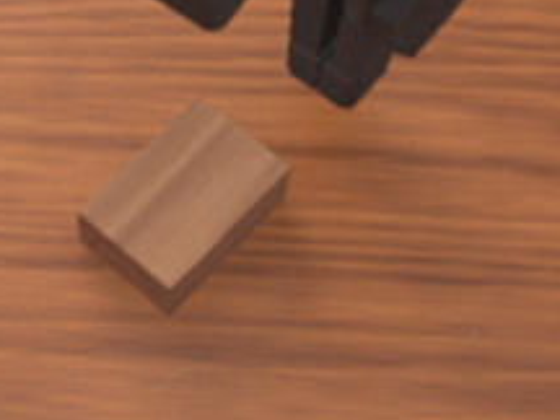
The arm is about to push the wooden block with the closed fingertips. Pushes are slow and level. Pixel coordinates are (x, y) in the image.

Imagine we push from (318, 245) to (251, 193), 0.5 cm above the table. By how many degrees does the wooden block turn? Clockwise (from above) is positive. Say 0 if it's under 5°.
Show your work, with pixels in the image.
In the image, it goes mostly left.
The center of mass is at (184, 204). Projected to the push's height, it's at (184, 212).
The push's line passes above the center of mass.
Pushing left, above the center of mass, turns it counterclockwise.
Answer: -27
